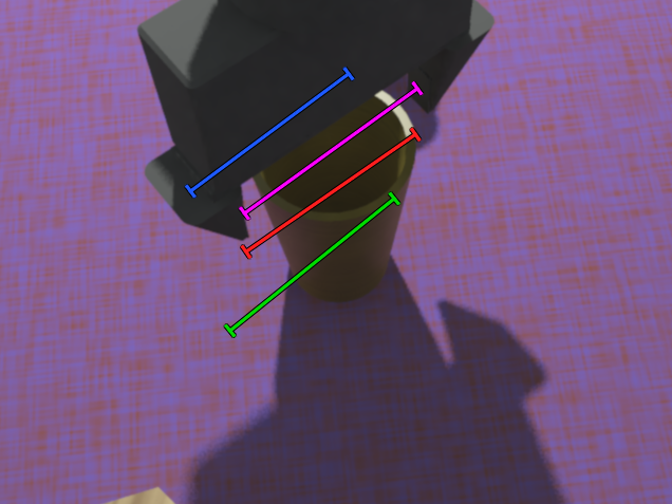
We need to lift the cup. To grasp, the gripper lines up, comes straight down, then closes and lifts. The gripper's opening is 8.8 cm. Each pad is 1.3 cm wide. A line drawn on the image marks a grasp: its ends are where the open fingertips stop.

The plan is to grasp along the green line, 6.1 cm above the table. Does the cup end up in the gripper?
No
